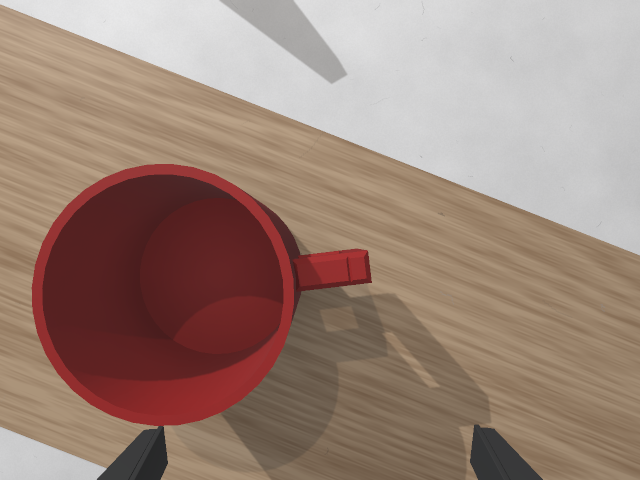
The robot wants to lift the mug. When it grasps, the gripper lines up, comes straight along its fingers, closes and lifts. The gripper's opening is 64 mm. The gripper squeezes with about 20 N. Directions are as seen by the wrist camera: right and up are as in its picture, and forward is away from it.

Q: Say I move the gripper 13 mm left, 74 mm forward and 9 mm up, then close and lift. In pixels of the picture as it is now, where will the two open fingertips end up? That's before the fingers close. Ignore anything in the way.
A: [206, 324] and [367, 323]

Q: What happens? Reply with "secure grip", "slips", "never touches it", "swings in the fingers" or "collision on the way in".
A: secure grip

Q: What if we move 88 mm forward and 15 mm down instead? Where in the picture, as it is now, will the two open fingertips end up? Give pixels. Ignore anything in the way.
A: [245, 374] and [393, 374]
